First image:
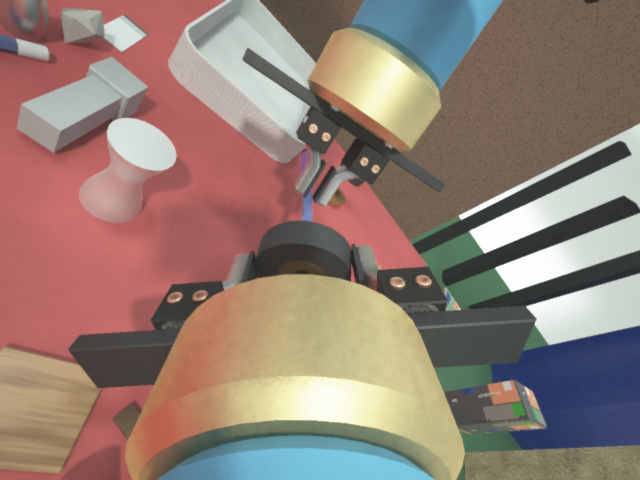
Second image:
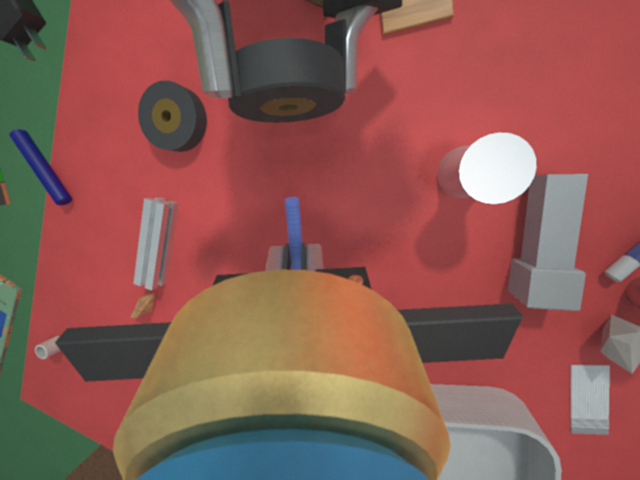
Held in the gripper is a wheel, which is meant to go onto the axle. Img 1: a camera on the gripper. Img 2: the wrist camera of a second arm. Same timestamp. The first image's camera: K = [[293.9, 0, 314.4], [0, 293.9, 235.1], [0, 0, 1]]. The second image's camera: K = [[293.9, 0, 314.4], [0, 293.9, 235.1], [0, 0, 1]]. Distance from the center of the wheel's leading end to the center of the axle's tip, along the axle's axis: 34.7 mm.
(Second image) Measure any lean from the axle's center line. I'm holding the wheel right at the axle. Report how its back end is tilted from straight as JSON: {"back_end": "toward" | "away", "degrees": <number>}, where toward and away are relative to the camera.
{"back_end": "away", "degrees": 16.9}
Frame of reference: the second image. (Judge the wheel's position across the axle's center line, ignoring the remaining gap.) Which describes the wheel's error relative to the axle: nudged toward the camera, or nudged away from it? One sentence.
It's nudged toward the camera.
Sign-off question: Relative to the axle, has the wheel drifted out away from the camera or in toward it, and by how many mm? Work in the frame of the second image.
In toward the camera, 2.0 mm
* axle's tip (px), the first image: x=307, y=218
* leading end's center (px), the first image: x=306, y=251
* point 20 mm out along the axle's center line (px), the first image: x=307, y=238
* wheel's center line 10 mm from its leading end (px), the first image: x=303, y=269
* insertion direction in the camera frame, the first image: [-0.02, -0.54, 0.84]
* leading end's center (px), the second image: x=288, y=107
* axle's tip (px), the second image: x=291, y=199
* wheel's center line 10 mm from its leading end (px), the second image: x=285, y=78
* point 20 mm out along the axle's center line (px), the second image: x=287, y=149
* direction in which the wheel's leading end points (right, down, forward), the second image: [0.09, 0.99, 0.12]
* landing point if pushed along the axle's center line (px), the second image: x=295, y=200
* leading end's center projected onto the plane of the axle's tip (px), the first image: x=306, y=214
